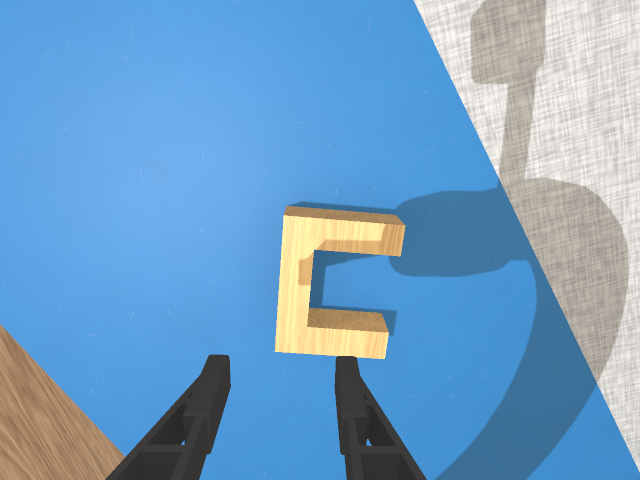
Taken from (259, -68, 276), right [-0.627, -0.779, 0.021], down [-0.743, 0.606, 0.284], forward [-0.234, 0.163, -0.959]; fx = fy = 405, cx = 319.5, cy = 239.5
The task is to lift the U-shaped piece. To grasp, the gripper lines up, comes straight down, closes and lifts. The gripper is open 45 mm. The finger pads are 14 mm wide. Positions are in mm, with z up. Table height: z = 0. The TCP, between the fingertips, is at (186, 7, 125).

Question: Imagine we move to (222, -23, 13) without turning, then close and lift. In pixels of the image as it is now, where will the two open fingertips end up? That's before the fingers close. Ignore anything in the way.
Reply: (259, 209) and (327, 211)

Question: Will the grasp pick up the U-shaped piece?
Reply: No
